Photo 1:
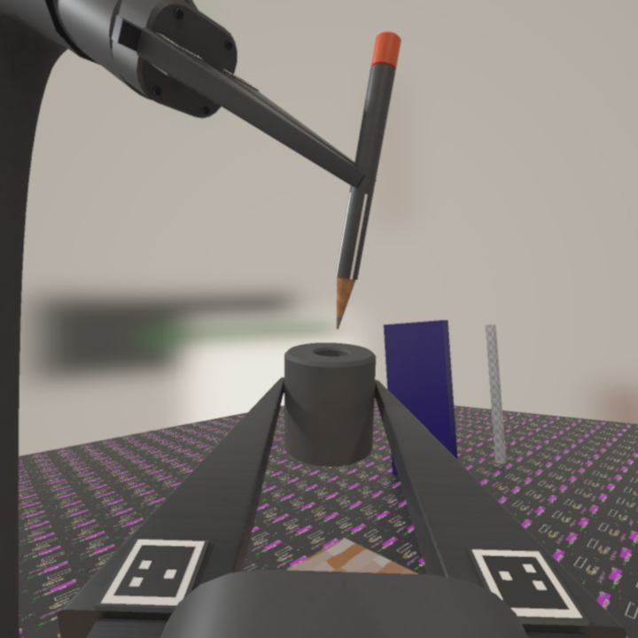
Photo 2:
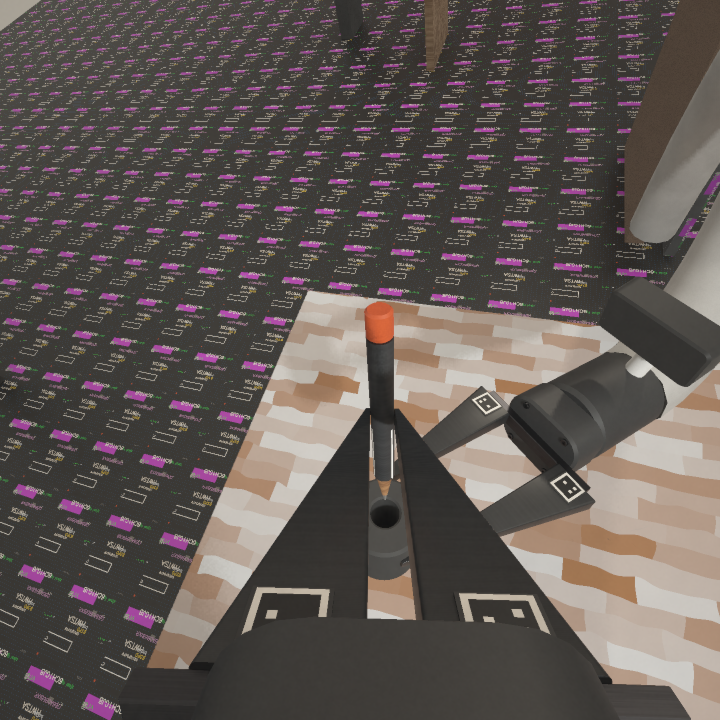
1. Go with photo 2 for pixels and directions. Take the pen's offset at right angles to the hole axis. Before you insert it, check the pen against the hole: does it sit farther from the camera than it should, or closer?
Farther
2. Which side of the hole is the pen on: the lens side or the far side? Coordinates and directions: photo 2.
the far side
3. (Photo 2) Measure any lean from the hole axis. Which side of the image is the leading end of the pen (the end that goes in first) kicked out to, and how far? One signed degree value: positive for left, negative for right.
-2°
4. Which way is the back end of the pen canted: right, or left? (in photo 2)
It's canted left.
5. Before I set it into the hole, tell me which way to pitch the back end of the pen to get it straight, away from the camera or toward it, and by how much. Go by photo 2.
Toward the camera by 9°
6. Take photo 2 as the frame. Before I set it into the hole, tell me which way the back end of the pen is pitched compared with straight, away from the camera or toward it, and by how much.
Away from the camera by 9°
